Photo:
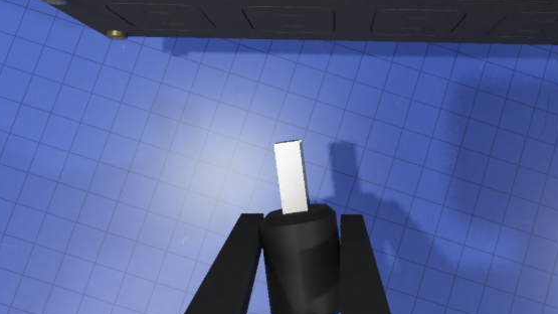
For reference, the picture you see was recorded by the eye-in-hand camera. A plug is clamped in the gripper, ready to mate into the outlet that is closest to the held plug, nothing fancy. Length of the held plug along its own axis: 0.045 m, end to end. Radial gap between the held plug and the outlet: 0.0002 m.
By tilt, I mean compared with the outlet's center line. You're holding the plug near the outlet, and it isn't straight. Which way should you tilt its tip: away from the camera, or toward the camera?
away
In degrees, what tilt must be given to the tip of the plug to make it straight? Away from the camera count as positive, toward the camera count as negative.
+3°
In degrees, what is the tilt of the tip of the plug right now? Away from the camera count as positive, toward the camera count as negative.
-3°
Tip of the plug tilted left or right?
Left
